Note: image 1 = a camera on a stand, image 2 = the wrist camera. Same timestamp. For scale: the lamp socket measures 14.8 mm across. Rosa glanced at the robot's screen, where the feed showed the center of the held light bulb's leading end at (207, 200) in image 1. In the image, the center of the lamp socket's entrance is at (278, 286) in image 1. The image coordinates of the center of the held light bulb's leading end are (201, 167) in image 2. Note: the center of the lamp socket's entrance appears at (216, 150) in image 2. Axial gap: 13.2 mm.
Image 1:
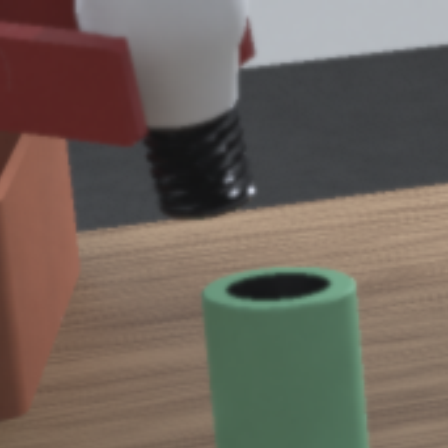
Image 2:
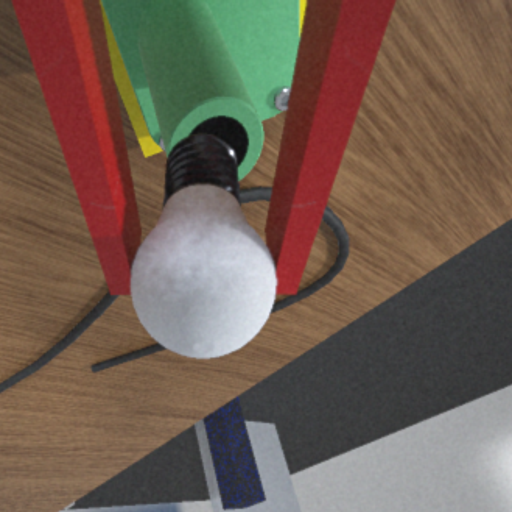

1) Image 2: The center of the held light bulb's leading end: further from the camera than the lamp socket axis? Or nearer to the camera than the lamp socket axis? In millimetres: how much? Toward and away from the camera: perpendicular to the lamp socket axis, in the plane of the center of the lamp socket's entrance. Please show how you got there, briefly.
Image 2: leading end at (201, 167), lamp socket at (216, 150)
Image 1: leading end at (207, 200), lamp socket at (278, 286)
Let g be the gap along the axis, d the offset away from image 2's camera, and s the offset to the right in image 2
s ≈ -3.9 mm
In image 2 it looks 1.5 mm out along the axis: 0.6 g + 0.8 d + 0.03 s = 1.5
In image 1 it looks 12.5 mm out along the axis: 0.96 g - 0.08 d + 0.25 s = 12.5
Solving: g = 13.4 mm, d = -8.0 mm
Answer: nearer, 8.0 mm
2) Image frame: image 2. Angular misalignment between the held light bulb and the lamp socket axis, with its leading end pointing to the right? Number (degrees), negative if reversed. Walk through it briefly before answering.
Leading end at (201, 167)
30 mm back along its center line: (203, 292)
If it were straight, that would be at (240, 289)
The difference has a component of 35.5 px to the left
At about 6.39 px/mm, that's 35.5 / 6.39 = 5.6 mm
Its tail end leans asin(5.6 / 30) = 11° that way, so its leading end points to the right
Answer: 11
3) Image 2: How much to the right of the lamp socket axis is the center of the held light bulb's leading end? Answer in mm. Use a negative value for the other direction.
-3.9
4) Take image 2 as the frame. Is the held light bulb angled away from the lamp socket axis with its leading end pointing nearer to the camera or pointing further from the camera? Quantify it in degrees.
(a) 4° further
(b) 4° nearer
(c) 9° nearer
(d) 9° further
a
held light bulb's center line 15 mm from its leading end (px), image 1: (184, 99)
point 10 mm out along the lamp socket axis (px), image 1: (272, 217)
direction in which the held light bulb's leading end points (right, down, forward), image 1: [0.13, 0.83, 0.54]
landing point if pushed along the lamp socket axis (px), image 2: (188, 125)
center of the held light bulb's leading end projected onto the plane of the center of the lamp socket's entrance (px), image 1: (216, 293)
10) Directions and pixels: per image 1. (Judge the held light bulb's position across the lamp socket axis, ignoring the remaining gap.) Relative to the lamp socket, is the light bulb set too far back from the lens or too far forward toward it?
Too far forward toward the lens, 1.1 mm.
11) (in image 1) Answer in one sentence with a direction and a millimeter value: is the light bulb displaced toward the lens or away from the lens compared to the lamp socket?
It is displaced 1.1 mm toward the lens.
